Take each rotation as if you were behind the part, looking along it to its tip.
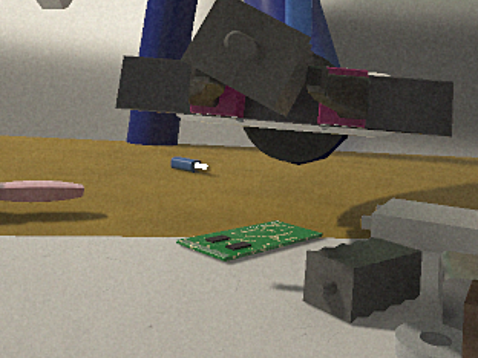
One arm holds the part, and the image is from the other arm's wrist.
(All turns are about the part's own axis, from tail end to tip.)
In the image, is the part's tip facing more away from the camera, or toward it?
Toward
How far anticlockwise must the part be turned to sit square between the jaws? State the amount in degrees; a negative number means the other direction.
-24
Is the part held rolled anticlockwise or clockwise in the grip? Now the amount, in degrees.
Anticlockwise, 24 deg
